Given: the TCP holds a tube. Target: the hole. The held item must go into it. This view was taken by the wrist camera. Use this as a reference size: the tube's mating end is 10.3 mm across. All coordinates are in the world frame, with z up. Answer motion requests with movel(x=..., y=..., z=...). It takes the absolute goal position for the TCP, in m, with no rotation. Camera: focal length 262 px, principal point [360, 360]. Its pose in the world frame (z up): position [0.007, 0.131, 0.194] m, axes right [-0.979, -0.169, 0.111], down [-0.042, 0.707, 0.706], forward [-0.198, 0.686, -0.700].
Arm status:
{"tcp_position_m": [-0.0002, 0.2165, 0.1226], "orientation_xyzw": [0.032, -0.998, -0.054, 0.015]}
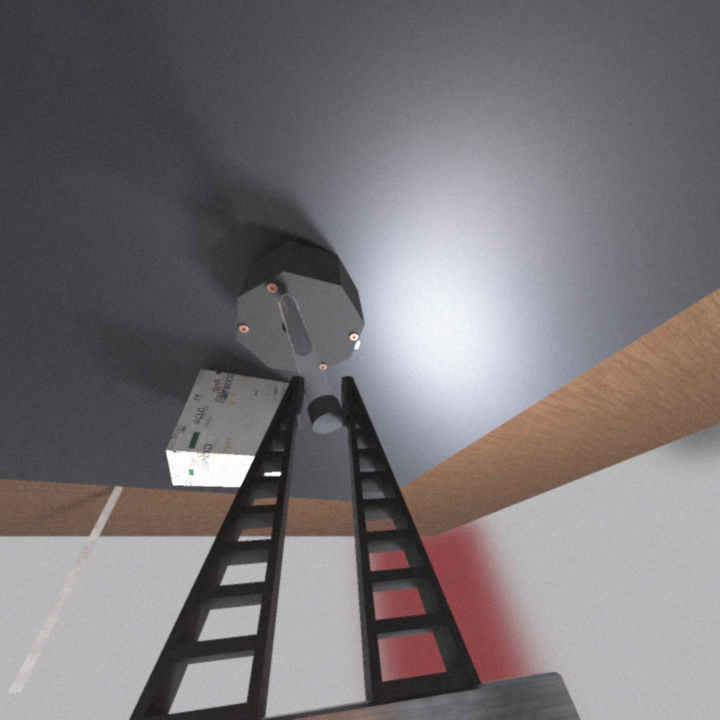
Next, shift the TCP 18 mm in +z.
movel(x=-0.0002, y=0.2165, z=0.1406)
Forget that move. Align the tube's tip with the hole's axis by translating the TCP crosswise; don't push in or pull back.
movel(x=-0.0030, y=0.2415, z=0.1226)
